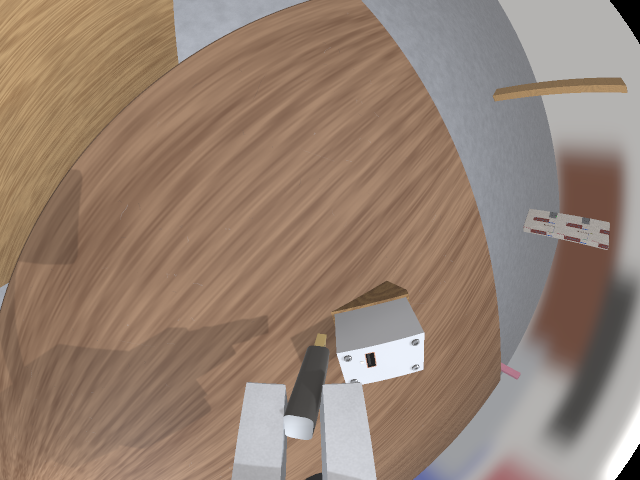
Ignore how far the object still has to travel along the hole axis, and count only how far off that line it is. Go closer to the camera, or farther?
Farther.

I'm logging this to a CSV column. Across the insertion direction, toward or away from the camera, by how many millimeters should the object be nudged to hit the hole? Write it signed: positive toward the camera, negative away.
-25.8

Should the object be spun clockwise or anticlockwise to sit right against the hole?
anticlockwise

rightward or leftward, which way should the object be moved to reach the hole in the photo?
rightward

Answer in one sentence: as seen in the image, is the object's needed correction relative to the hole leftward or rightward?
Its needed correction is rightward.

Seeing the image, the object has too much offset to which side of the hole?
The left

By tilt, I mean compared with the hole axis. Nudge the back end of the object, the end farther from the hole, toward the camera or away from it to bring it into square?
Away from it

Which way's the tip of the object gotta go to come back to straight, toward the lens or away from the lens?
Toward

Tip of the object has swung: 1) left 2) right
2

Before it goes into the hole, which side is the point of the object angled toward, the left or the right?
It's angled toward the right.

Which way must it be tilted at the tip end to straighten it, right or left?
left
